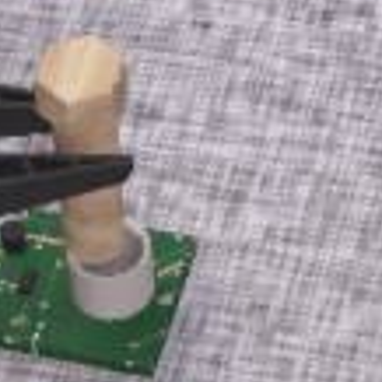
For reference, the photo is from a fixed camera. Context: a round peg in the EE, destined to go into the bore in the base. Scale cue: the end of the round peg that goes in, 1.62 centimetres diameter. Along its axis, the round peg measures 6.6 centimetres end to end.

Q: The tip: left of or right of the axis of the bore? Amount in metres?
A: left, 0.0033 m
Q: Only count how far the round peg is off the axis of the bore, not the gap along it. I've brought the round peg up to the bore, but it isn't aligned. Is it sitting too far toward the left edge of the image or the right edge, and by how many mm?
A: The left edge, 3.3 mm
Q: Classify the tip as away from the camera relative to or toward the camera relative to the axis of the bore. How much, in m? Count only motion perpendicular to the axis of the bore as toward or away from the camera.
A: toward, 0.0010 m
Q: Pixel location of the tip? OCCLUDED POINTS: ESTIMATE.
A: (95,243)
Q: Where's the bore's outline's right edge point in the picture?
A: (141,243)
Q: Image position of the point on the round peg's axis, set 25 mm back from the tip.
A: (89,180)
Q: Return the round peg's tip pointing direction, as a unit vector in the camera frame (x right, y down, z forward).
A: [0.09, 0.55, 0.83]
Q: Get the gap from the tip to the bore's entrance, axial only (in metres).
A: 0.0033 m
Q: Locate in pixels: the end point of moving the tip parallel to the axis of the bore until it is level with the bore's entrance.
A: (96,251)
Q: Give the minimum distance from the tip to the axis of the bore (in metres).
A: 0.0034 m
